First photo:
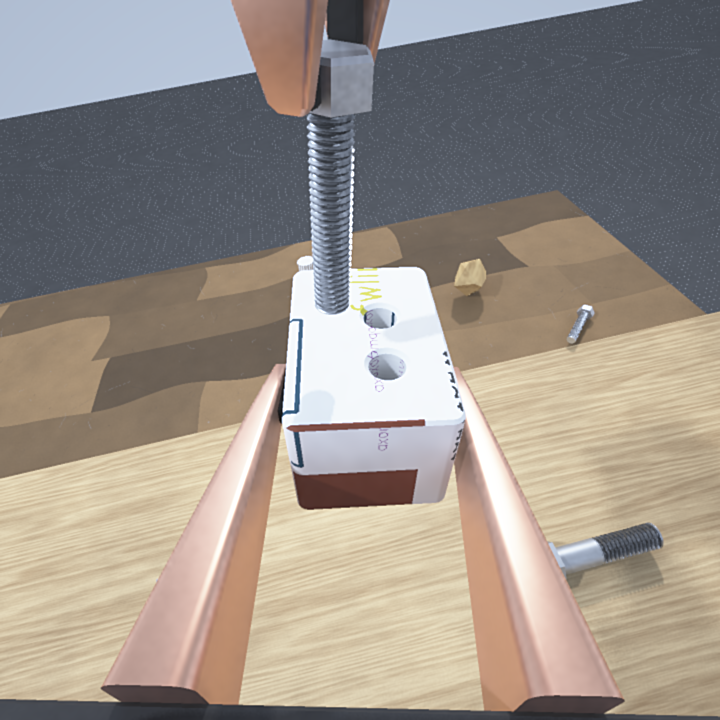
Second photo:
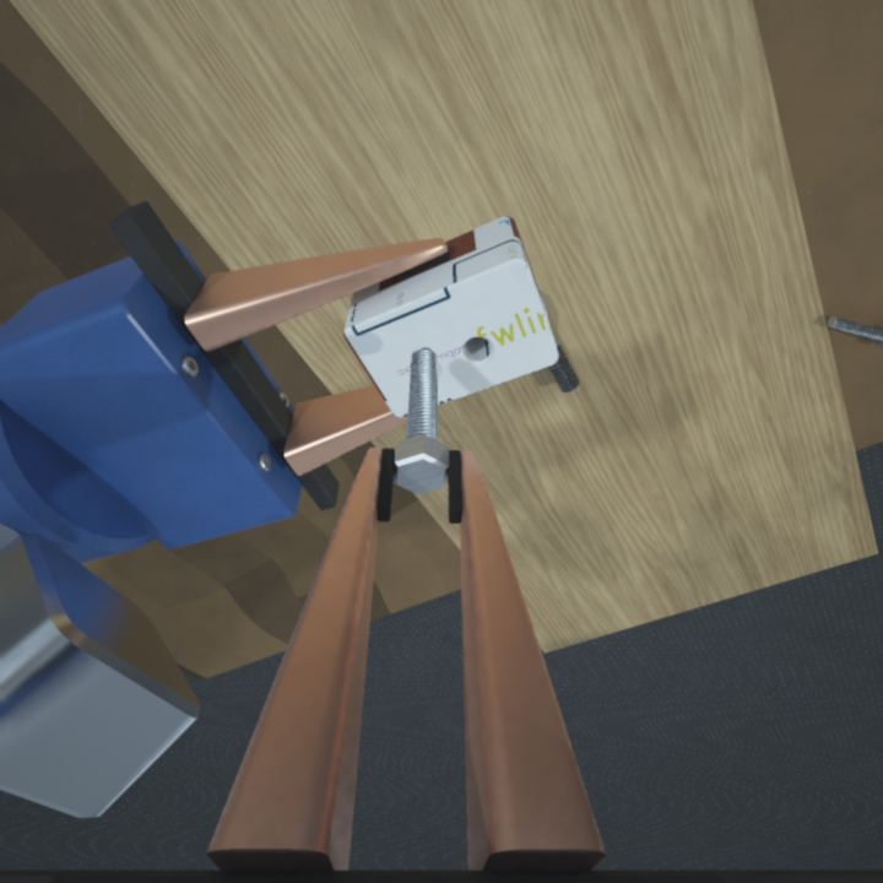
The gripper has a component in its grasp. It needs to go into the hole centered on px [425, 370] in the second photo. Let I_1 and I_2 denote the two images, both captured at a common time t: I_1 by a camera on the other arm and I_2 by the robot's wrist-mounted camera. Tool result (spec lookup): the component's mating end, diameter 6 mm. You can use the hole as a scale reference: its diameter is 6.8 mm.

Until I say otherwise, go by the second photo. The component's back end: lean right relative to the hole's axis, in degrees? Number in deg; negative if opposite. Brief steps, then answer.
Tip at (424, 357)
30 mm back along its center line: (421, 454)
If it were straight, that would be at (421, 449)
The difference has a component of 0.2 px left
At about 5.51 px/mm, that's 0.2 / 5.51 = 0.0 mm
Its back end leans asin(0.0 / 30) = 0° that way
Answer: 0

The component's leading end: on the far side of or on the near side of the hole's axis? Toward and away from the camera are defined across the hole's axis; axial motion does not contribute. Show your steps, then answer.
The second photo: tip at (424, 357), hole at (425, 370)
The first photo: tip at (332, 304), hole at (387, 363)
Let g be the gap along the axis, d the offset away from the second photo's camera, and s the offset to the right in the second photo
s ≈ -0.2 mm
In the second photo it looks -2.9 mm out along the axis: 0.57 g + 0.82 d = -2.9
In the first photo it looks 9.2 mm out along the axis: 0.72 g - 0.22 d + 0.66 s = 9.2
Solving: g = 9.8 mm, d = -10.3 mm
Answer: Near side

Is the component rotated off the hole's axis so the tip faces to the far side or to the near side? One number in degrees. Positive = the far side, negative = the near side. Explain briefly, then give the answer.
If it were straight, the component would be seen about 33° from end-on
It's seen about 35° from end-on
Its back end leans 35 - 33 = 2° to the far side, so its tip points to the near side
Answer: -2
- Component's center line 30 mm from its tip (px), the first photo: (330, 105)
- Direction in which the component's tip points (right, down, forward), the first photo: [-0.04, 0.70, 0.71]
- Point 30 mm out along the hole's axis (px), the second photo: (422, 453)
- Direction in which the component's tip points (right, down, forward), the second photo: [-0.01, -0.71, 0.71]
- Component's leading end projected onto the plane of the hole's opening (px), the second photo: (425, 333)
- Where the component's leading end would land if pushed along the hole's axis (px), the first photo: (334, 348)
